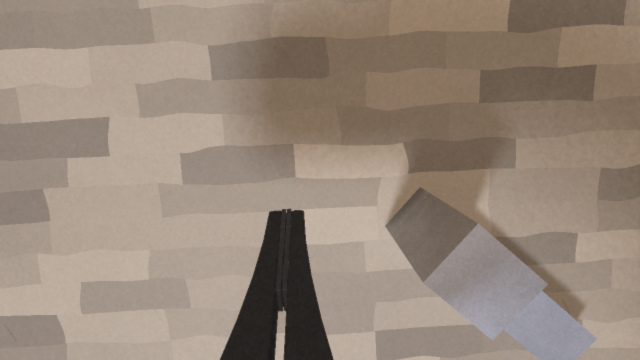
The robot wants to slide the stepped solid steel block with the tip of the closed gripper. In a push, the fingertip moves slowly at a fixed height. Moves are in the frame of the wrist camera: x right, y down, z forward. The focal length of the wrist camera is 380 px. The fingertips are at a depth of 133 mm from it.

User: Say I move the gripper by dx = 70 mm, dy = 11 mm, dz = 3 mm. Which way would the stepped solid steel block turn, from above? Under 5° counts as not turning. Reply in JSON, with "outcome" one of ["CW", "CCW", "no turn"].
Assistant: {"outcome": "CW"}

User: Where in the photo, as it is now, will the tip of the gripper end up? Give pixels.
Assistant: [486, 248]

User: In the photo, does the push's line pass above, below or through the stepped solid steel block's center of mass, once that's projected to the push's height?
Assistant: Above it

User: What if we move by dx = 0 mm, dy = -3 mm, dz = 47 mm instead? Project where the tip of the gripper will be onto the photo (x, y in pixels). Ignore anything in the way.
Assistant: [296, 203]

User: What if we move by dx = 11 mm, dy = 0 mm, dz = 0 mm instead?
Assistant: [318, 219]

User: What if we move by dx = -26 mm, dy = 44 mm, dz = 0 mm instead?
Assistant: [213, 344]

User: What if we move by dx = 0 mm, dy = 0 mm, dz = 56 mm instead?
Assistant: [297, 207]

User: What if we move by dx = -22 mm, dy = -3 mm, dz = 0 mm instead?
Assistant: [224, 210]

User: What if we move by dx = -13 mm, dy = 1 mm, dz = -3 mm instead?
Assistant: [248, 223]

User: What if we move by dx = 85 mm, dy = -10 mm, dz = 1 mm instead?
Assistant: [528, 189]
